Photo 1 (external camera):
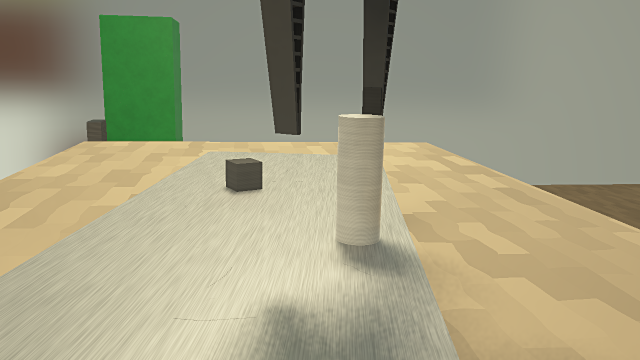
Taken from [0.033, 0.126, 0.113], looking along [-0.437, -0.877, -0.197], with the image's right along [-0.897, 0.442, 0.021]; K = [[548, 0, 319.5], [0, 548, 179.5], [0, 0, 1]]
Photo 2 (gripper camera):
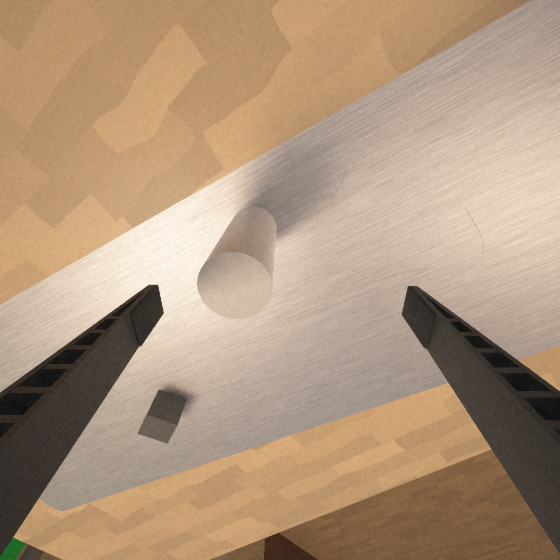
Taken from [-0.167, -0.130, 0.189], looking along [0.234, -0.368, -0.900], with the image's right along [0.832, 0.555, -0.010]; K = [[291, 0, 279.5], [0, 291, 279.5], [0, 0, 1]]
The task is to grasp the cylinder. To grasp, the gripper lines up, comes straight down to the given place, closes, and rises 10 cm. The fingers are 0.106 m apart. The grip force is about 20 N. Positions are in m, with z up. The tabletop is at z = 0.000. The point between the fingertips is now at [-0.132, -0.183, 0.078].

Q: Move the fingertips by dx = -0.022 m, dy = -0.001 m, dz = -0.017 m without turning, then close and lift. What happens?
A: It's held firmly, and lifts cleanly.

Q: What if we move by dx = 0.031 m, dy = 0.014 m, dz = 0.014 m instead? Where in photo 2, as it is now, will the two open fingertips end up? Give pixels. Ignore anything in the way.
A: [233, 329] and [499, 330]

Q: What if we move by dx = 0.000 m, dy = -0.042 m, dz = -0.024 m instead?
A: [147, 331] and [335, 332]

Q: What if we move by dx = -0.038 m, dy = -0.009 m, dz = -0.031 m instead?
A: [108, 245] and [314, 246]

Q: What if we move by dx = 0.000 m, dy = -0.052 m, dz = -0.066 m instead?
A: [166, 306] and [316, 307]

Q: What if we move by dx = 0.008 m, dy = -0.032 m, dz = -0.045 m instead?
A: [179, 306] and [349, 307]

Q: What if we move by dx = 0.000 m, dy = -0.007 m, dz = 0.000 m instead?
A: [155, 310] and [393, 311]

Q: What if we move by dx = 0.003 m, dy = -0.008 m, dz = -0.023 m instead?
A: [177, 291] and [381, 292]
